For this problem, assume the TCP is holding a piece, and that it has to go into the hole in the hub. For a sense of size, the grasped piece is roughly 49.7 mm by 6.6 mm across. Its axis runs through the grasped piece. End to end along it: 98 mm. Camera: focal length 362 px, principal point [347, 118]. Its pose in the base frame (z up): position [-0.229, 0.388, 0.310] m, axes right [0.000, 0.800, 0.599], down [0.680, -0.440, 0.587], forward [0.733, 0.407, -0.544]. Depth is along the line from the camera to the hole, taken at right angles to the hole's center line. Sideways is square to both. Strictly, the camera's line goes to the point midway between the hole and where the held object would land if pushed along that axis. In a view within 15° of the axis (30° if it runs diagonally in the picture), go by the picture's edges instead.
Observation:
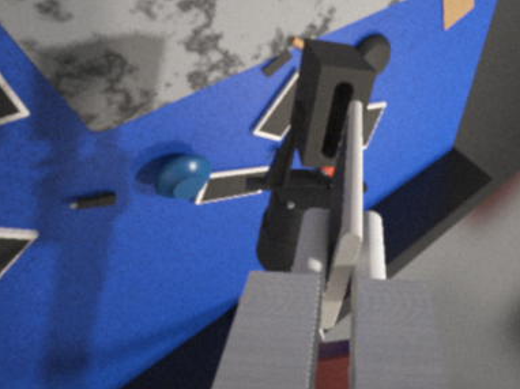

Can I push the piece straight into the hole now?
No. Swing the piece's tail end 16° right and 8° away from the camera, pivoting on its tip. Then slide it straight in.

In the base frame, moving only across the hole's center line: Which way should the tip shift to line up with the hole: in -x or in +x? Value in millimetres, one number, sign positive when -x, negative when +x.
-2.1

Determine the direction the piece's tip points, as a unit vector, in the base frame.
[0.33, 0.59, -0.73]

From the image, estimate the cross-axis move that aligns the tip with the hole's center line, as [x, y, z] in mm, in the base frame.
[2.1, -0.7, 0.5]

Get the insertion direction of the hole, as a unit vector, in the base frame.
[0.31, 0.33, -0.89]

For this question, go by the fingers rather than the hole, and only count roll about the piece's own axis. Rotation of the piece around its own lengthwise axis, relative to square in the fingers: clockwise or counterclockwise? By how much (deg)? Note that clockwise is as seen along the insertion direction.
10° clockwise
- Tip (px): [346, 138]
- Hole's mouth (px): [336, 122]
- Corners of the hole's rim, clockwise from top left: [335, 81], [354, 83], [336, 158], [319, 158]
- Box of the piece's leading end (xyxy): [334, 101, 360, 172]
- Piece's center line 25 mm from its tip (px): [345, 163]
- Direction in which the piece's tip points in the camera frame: [0.03, -0.46, 0.89]
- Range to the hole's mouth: 23.2 cm
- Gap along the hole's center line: 24.2 mm
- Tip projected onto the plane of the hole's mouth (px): [336, 119]
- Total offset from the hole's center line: 2.2 mm
